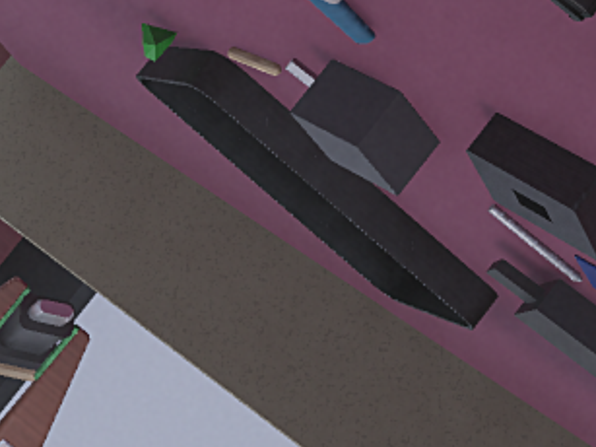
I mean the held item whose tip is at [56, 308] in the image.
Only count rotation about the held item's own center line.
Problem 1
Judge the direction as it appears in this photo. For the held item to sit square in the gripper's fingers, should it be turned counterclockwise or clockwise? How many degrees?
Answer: Clockwise, 26°
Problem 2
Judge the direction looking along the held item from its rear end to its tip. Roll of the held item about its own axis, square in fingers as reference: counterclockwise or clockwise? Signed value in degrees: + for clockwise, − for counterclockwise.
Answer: 26
